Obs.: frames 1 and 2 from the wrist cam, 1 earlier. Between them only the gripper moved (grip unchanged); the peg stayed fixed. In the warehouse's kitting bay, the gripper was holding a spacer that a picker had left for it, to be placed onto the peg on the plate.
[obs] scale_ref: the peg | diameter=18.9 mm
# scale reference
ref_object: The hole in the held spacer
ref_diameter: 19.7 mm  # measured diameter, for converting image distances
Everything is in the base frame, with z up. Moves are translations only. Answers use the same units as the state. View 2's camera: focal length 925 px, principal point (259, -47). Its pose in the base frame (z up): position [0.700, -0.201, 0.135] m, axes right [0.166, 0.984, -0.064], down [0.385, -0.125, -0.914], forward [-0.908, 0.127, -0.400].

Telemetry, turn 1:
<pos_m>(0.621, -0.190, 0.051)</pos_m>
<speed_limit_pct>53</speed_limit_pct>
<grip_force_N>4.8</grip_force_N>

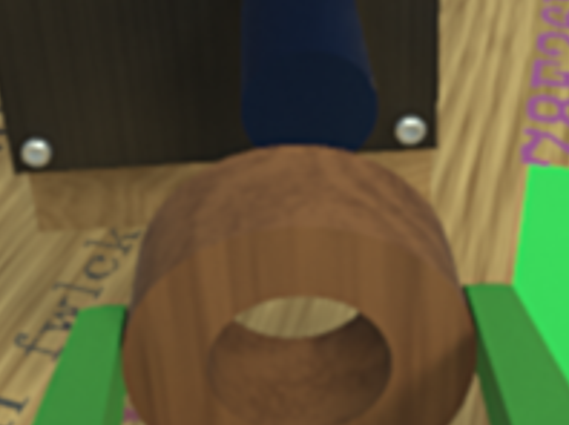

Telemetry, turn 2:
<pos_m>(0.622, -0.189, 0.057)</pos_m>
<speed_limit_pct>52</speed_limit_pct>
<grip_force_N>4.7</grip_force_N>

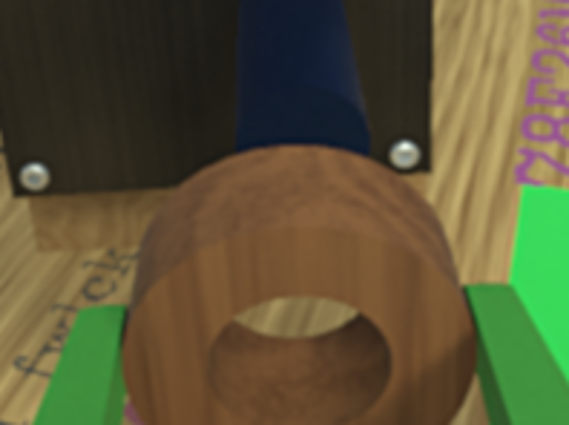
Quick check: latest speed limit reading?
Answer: 52%
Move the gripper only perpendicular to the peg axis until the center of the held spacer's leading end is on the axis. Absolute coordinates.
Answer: (0.622, -0.187, 0.060)
